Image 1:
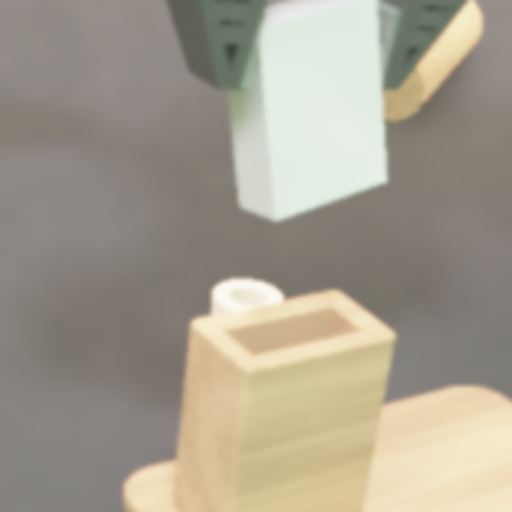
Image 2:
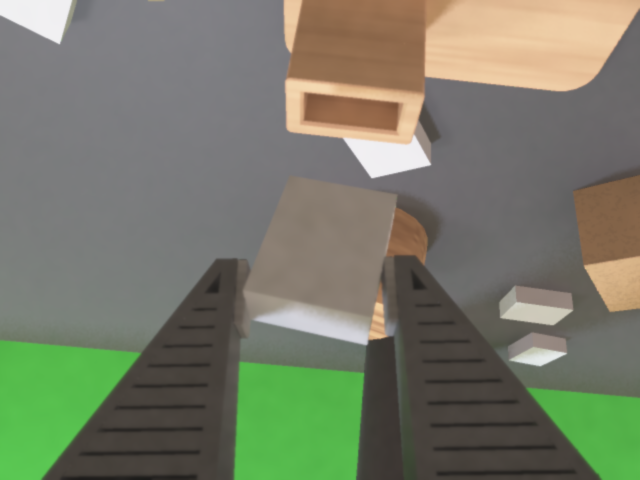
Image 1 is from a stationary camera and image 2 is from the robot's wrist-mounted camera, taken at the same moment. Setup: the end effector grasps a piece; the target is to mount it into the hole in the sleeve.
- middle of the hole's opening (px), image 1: (294, 327)
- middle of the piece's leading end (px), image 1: (313, 193)
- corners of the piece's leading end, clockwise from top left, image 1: (239, 206), (349, 168), (386, 181), (275, 220)
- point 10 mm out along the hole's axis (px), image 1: (301, 279)
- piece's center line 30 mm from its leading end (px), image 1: (300, 26)
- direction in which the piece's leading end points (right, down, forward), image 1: [0.09, 0.87, 0.48]
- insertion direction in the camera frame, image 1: [-0.12, 0.84, 0.53]
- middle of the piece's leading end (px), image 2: (341, 200)
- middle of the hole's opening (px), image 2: (351, 114)
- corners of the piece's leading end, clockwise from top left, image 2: (289, 175), (397, 194), (392, 225), (291, 206)
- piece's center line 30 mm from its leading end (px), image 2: (310, 305)
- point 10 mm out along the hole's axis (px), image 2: (348, 144)
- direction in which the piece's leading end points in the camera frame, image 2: [0.24, -0.74, 0.62]
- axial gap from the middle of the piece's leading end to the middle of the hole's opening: 27 mm
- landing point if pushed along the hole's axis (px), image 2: (351, 114)
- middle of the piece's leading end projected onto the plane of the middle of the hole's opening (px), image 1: (294, 327)
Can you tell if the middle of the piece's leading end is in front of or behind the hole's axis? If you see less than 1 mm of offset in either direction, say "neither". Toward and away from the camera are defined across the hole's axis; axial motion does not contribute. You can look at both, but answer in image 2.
neither
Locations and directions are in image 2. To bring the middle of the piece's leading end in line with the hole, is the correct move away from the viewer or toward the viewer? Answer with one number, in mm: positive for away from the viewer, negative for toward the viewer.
0
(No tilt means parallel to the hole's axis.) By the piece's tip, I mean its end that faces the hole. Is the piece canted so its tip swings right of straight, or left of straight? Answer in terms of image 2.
Right
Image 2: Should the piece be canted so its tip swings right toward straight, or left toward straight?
Left
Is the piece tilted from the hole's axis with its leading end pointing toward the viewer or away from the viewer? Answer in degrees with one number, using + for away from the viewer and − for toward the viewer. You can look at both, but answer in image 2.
10
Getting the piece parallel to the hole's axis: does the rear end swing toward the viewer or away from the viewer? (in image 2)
away
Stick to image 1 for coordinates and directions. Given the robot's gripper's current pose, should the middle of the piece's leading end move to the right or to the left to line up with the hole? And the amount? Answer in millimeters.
0 mm
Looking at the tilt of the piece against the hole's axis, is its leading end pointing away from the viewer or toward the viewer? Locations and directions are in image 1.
toward
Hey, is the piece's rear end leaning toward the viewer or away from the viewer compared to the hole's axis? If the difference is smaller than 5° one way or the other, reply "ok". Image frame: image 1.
ok
